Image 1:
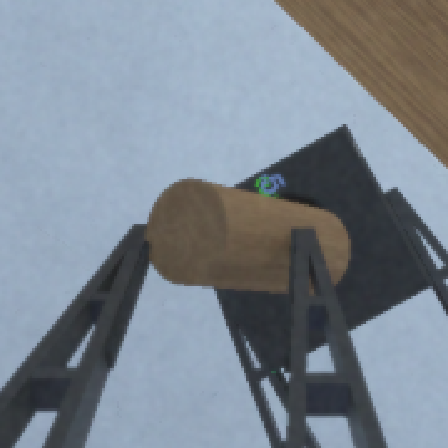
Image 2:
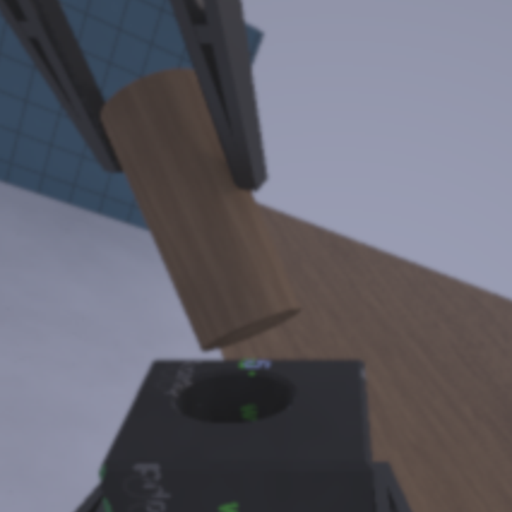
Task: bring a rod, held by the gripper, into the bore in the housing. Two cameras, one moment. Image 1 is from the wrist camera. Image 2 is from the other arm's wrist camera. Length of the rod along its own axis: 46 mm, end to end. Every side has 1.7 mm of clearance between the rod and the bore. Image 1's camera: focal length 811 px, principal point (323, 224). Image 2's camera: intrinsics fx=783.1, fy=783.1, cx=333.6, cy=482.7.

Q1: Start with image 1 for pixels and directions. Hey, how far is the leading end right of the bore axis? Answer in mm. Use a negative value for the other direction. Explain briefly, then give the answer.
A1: Leading end at (312, 251), bore at (289, 242)
Gap along the axis ≈ 15.2 mm
Pushed straight in, it lands at (312, 245)
Its miss has a component of 22.9 px right
Scale that way ≈ 3.86 px/mm
Offset = 22.9 / 3.86 = 5.9 mm
Answer: 5.9

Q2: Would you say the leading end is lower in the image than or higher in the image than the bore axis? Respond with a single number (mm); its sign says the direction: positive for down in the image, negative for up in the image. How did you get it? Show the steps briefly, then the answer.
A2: Leading end at (312, 251), bore at (289, 242)
Gap along the axis ≈ 15.2 mm
Pushed straight in, it lands at (312, 245)
Its miss has a component of 3.4 px down in the image
Scale that way ≈ 3.85 px/mm
Offset = 3.4 / 3.85 = 0.9 mm
Answer: 0.9

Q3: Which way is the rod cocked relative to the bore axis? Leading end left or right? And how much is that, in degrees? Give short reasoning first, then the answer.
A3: Leading end at (312, 251)
30 mm back along its center line: (235, 239)
If it were straight, that would be at (313, 266)
The difference has a component of 78.3 px left
At about 4.85 px/mm, that's 78.3 / 4.85 = 16.1 mm
Its back end leans asin(16.1 / 30) = 32° that way, so its leading end points right
Answer: Right, 32 degrees

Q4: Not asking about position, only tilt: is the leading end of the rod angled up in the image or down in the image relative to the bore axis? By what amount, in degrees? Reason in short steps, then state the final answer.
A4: Leading end at (312, 251)
30 mm back along its center line: (235, 239)
If it were straight, that would be at (313, 266)
The difference has a component of 24.8 px up in the image
At about 4.82 px/mm, that's 24.8 / 4.82 = 5.1 mm
Its back end leans asin(5.1 / 30) = 10° that way, so its leading end points down in the image
Answer: Down, 10 degrees

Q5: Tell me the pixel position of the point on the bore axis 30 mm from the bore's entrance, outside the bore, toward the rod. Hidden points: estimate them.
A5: (286, 254)

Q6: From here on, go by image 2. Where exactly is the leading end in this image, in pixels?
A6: (251, 330)

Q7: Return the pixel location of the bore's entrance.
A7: (234, 393)

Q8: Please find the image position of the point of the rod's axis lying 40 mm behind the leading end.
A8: (166, 130)

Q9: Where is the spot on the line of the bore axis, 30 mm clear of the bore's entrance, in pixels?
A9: (223, 247)

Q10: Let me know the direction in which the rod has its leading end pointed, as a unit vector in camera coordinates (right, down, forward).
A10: [0.39, 0.92, 0.09]

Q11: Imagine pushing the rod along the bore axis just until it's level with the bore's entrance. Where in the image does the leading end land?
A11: (255, 401)

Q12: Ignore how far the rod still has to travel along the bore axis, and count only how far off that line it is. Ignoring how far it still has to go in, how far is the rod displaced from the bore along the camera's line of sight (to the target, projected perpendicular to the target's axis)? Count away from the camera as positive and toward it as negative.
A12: -4.2 mm

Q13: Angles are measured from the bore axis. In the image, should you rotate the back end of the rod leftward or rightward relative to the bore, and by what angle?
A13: Rightward, 19°

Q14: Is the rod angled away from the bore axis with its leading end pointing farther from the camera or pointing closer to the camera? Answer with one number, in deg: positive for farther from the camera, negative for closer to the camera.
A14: -29
